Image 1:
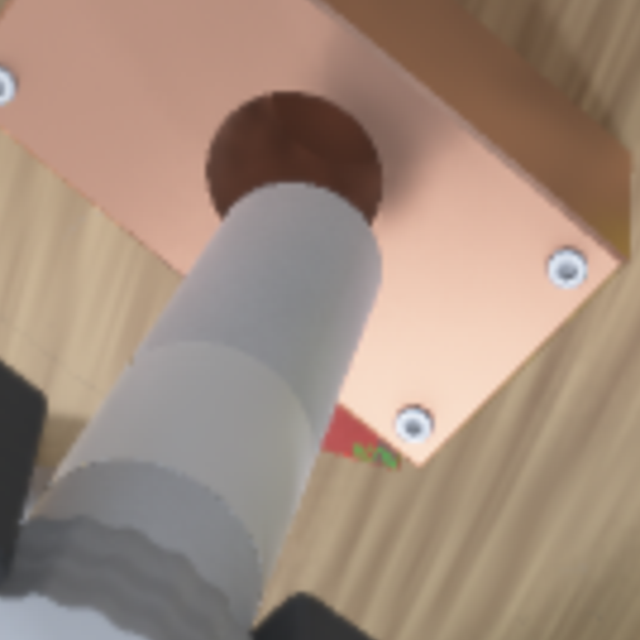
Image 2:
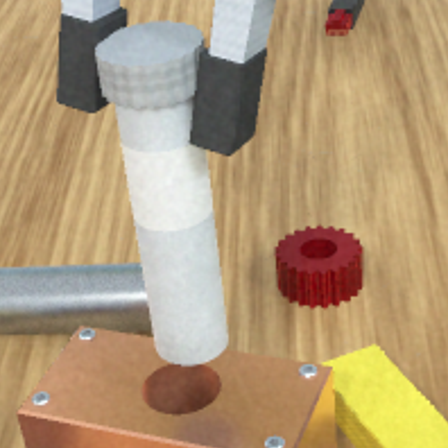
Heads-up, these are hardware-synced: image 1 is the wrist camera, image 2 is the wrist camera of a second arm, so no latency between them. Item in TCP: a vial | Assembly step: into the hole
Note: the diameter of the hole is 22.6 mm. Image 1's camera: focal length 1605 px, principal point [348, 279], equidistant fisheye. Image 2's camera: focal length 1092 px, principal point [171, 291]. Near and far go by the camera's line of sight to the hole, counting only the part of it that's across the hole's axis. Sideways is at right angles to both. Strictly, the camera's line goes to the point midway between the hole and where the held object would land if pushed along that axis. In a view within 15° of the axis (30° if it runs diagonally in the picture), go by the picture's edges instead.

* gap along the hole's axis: 16.9 mm
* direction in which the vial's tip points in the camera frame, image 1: [0.17, -0.39, 0.91]
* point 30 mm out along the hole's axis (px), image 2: [168, 302]
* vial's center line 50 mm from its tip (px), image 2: [169, 184]
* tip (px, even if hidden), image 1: [299, 261]
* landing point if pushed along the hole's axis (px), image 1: [325, 209]

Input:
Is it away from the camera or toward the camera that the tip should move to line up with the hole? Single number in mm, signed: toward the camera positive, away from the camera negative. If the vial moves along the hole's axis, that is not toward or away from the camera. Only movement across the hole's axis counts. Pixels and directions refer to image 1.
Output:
1.5
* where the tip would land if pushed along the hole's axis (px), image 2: [199, 391]
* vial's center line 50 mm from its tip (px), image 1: [187, 478]
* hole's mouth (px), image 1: [293, 178]
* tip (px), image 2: [192, 344]
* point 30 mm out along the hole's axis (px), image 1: [237, 272]
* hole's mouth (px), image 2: [181, 387]

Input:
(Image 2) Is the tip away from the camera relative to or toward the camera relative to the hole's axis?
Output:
toward
